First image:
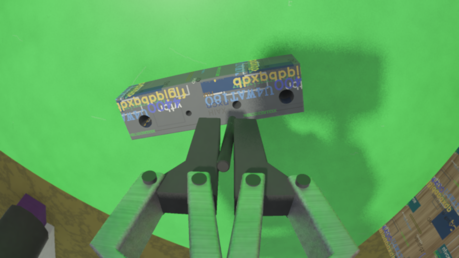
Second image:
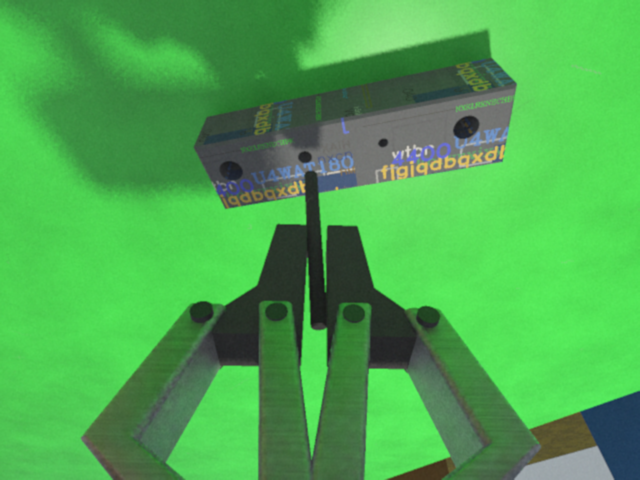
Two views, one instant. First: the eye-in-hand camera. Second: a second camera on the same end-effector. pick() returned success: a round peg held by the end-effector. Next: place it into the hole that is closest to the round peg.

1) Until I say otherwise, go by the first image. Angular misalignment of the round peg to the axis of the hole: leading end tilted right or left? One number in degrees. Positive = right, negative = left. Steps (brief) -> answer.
Leading end at (232, 119)
50 mm back along its center line: (223, 164)
If it were straight, that would be at (229, 186)
The difference has a component of 6.4 px left
At about 3.02 px/mm, that's 6.4 / 3.02 = 2.1 mm
Its rear end leans asin(2.1 / 50) = 2° that way, so its leading end points right
So: +2
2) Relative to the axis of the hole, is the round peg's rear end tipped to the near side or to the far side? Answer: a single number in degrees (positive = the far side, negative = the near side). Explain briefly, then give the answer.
If it were straight, the round peg would be seen about 27° from end-on
It's seen about 17° from end-on
Its rear end leans 27 - 17 = 10° to the near side, so its leading end points to the far side
So: -10
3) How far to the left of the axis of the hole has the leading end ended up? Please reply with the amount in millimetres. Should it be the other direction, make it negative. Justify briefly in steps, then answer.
Leading end at (232, 119), hole at (236, 104)
Gap along the axis ≈ 13.6 mm
Pushed straight in, it lands at (232, 108)
Its miss has a component of 3.8 px left
Scale that way ≈ 1.82 px/mm
Offset = 3.8 / 1.82 = 2.1 mm
So: +2.1
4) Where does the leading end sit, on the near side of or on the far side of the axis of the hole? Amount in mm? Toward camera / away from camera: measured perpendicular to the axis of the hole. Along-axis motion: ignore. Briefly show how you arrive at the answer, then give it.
The first image: leading end at (232, 119), hole at (236, 104)
The second image: leading end at (310, 174), hole at (305, 157)
Let g be the gap along the axis, d the offset away from the first image's camera, and s the offset to the right in the first image
s ≈ -2.1 mm
In the first image it looks 7.5 mm out along the axis: 0.4 g + 0.92 d + 0.02 s = 7.5
In the second image it looks 5.3 mm out along the axis: 0.54 g - 0.84 d + 0.04 s = 5.3
Solving: g = 13.6 mm, d = 2.3 mm
So: 2.3 mm to the far side
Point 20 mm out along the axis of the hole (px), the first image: (236, 121)
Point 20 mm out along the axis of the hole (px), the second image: (304, 192)
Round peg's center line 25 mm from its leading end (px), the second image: (314, 237)
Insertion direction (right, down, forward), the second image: [-0.01, -0.71, 0.70]
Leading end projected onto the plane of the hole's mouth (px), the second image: (310, 151)
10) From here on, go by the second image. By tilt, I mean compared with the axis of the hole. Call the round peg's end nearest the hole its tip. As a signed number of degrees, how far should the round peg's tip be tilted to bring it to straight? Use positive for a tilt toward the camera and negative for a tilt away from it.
-10°
